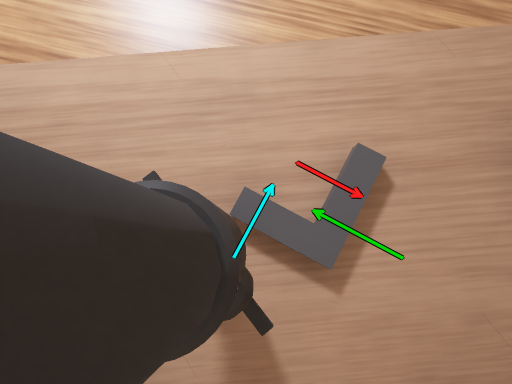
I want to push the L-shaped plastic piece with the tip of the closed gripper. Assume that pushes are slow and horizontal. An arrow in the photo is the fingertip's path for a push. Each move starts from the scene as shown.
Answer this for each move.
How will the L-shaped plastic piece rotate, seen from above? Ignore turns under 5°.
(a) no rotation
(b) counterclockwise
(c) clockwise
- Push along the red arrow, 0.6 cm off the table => c
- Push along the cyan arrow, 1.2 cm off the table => c
